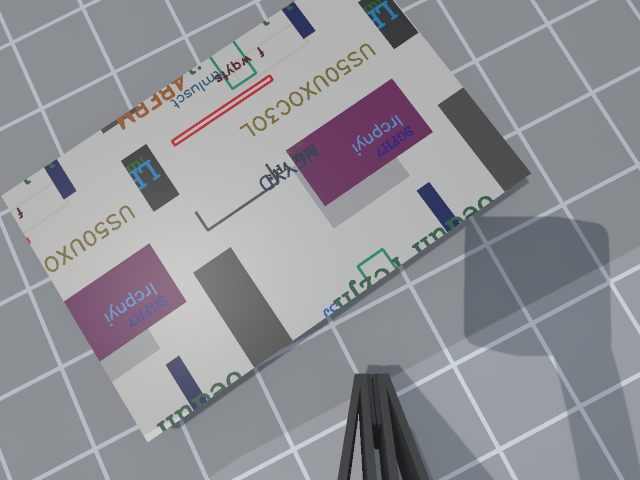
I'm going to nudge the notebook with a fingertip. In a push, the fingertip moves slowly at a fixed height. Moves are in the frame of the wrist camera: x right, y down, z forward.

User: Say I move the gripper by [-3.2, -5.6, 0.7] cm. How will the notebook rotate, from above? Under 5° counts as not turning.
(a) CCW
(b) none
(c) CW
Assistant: b
